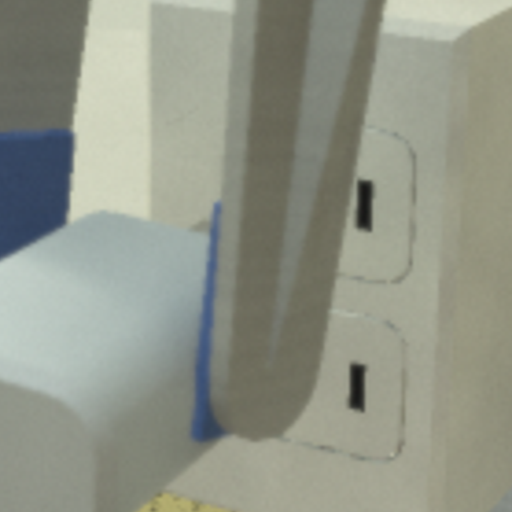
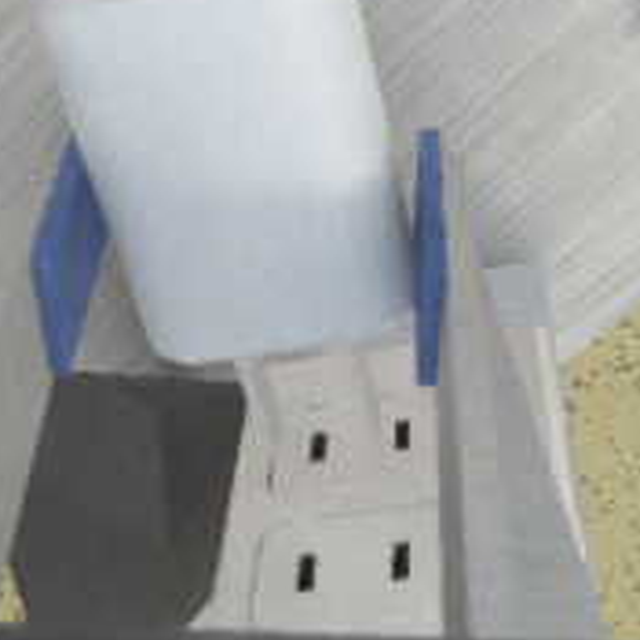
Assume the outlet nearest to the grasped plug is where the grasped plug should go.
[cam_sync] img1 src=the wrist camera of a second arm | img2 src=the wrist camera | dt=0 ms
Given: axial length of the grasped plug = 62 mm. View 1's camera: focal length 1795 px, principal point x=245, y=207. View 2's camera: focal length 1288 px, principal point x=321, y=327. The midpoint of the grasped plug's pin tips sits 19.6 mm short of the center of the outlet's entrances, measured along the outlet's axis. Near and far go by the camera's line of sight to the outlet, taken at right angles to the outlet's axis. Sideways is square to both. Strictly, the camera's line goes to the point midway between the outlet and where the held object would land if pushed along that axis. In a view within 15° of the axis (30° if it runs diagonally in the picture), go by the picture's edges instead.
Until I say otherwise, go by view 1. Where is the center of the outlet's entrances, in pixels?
x=322, y=197
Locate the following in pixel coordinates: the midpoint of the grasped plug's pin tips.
x=252, y=252
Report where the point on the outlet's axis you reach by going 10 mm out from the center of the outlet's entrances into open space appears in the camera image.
x=289, y=217
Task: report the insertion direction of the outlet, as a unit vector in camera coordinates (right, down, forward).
[0.48, -0.27, 0.84]
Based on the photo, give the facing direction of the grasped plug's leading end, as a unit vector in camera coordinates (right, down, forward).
[0.46, -0.29, 0.84]
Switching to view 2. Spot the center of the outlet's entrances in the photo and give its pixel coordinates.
x=353, y=566
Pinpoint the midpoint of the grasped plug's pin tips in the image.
x=325, y=438
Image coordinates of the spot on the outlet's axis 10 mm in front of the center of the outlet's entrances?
x=337, y=508
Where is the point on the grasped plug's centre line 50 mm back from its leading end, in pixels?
x=213, y=60
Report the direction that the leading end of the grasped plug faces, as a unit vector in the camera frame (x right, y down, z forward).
[0.24, 0.84, 0.50]
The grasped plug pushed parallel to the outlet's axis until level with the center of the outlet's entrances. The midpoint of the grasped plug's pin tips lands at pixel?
x=357, y=555
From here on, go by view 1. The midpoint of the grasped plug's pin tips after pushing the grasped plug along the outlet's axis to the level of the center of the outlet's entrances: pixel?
x=319, y=211
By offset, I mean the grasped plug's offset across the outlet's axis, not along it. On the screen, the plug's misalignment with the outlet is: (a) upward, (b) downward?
(b) downward
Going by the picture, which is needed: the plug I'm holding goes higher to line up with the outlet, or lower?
higher
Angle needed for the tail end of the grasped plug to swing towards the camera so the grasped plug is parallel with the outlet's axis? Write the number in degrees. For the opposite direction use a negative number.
-1
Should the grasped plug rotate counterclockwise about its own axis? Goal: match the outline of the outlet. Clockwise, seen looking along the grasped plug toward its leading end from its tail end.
yes
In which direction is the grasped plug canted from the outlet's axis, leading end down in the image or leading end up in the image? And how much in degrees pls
up, 1°
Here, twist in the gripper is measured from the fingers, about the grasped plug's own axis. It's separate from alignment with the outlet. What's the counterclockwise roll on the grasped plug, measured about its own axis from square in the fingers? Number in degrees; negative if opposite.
-5
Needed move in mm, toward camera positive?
2 mm
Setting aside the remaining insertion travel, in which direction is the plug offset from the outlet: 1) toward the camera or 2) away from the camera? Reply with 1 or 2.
2
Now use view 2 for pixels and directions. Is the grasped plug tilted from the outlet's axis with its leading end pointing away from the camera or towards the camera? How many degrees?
towards, 1°
